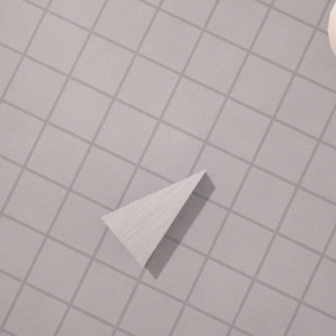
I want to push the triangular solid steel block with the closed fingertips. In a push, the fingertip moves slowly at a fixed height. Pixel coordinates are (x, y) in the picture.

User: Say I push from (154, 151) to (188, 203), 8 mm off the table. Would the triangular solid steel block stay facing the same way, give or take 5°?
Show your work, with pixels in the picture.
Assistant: In the picture, it goes mostly down.
The center of mass is at (151, 216).
The push's line passes right of the center of mass.
Pushing down, right of the center of mass, turns it clockwise.
Answer: No
